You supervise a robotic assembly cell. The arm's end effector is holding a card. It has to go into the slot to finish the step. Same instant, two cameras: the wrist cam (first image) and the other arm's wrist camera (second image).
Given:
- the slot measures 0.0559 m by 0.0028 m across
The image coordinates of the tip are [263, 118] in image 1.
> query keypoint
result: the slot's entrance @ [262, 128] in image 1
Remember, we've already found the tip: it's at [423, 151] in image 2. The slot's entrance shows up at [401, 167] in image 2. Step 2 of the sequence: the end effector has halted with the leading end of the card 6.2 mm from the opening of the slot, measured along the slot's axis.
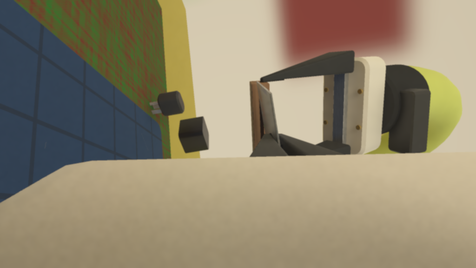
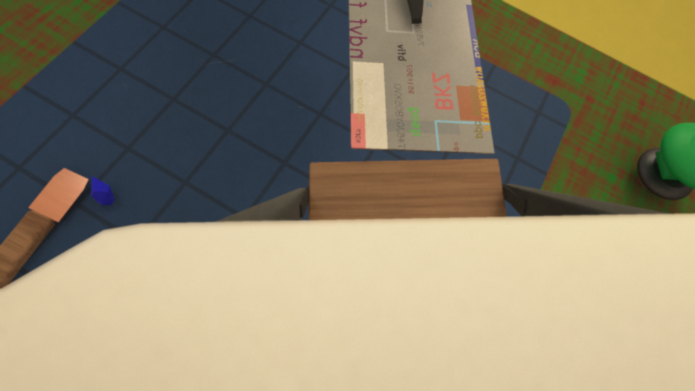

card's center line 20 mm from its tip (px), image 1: [265, 124]
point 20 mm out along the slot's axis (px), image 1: [264, 134]
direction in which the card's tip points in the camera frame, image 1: [0.00, -0.24, 0.97]
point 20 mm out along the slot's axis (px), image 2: [398, 120]
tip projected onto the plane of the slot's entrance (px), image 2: [425, 166]
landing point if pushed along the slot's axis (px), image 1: [262, 116]
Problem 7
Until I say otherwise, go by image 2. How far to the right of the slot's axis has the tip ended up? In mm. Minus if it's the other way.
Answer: 8.5
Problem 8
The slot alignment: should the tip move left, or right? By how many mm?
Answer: 8.5 mm left
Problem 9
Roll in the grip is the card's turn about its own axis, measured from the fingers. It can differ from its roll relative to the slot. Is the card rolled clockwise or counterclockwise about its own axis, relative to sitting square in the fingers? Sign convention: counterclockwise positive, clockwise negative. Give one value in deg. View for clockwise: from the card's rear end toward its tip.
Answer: 9.4
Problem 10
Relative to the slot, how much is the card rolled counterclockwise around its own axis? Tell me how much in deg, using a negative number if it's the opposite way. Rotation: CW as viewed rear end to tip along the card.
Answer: 7.6
